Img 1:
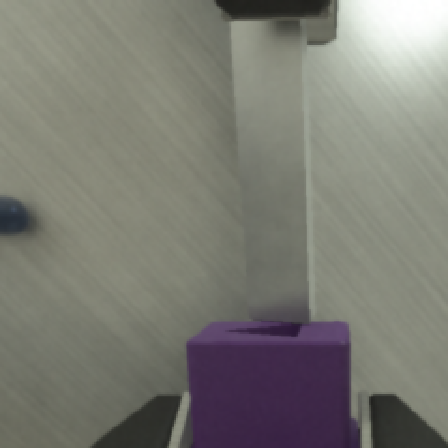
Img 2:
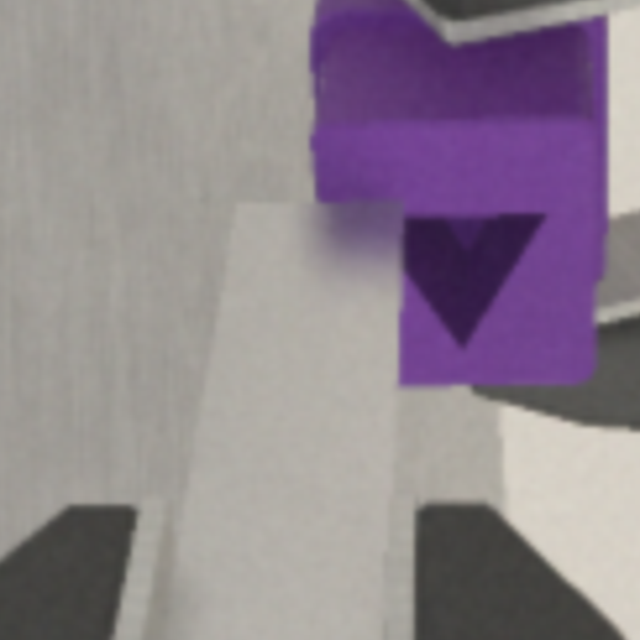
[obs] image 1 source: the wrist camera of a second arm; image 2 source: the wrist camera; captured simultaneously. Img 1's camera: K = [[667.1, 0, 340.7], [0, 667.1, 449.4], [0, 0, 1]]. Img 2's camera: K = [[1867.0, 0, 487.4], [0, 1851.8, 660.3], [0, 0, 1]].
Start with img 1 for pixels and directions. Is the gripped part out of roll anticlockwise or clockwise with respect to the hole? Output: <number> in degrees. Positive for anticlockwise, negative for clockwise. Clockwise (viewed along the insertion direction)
-2

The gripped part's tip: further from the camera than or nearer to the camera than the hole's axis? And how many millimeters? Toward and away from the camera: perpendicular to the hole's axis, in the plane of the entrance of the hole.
10 mm further

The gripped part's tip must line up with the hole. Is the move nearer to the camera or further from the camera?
Nearer

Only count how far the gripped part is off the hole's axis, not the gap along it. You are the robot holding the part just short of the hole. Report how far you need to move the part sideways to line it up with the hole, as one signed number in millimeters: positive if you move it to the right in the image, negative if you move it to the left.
-3 mm

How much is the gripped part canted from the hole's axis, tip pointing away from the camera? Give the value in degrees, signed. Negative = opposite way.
2

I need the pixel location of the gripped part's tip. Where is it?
(291, 319)

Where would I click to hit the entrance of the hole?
(273, 330)

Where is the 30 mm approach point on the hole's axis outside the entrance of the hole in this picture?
(265, 103)

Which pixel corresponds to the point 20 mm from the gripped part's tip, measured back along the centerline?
(286, 186)

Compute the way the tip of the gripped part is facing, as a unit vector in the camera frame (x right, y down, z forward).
[0.02, 0.94, 0.35]

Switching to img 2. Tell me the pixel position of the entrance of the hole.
(458, 262)

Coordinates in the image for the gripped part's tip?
(323, 242)

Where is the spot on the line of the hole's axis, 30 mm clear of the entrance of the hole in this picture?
(446, 505)

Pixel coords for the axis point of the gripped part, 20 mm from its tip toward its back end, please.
(308, 396)

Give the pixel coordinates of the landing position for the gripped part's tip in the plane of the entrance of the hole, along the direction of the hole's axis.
(323, 241)

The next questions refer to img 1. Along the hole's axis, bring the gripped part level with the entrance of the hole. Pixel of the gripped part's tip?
(291, 321)
